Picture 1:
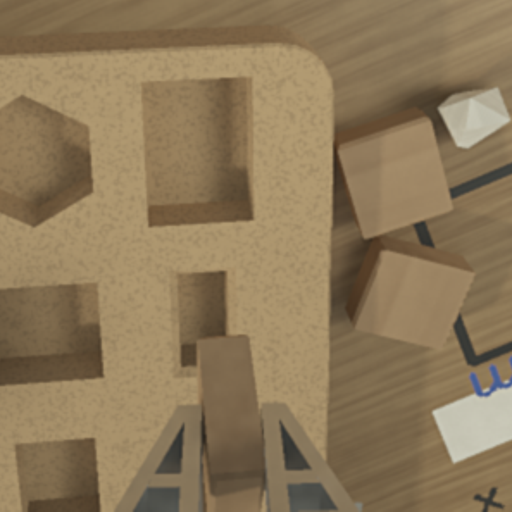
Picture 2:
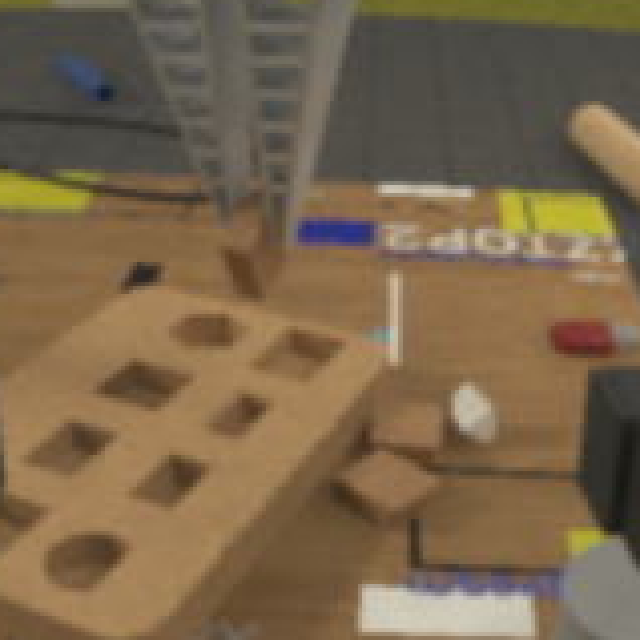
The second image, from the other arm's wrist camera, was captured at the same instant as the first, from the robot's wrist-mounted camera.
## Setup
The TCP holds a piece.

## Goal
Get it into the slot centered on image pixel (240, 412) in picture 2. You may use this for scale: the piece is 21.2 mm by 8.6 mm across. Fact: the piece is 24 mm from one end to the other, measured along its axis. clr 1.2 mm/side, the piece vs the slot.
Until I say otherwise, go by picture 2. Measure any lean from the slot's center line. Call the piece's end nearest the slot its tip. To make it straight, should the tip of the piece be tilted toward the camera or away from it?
The tip should be tilted 24.7° toward the camera.
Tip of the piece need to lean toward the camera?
Yes
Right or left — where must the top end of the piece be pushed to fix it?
It must be pushed to the right.
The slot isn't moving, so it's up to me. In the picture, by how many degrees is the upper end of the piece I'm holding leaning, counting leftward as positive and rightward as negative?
12.4°
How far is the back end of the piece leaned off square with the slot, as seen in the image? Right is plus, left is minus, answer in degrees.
-12.4°
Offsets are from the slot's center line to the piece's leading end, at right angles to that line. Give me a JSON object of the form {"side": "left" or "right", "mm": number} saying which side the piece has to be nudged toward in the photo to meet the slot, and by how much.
{"side": "left", "mm": 8.0}
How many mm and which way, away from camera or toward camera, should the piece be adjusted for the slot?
14.2 mm toward the camera.
